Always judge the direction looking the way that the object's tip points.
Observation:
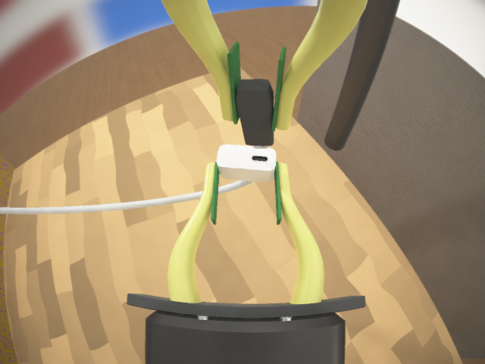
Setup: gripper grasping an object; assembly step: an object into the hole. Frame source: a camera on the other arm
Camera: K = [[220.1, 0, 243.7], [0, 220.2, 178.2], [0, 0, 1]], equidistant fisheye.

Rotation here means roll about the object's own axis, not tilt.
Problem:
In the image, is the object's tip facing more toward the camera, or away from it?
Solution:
Away
